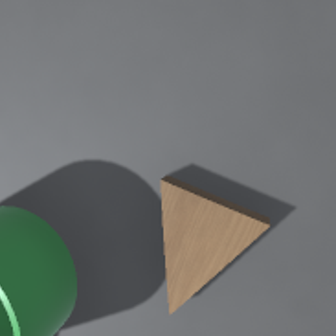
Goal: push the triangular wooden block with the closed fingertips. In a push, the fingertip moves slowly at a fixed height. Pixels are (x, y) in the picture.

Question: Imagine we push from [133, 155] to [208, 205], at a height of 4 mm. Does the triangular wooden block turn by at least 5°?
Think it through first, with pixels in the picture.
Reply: In the picture, it goes mostly right.
The center of mass is at [201, 238].
The push's line passes above the center of mass.
Pushing right, above the center of mass, turns it clockwise.
Answer: Yes.
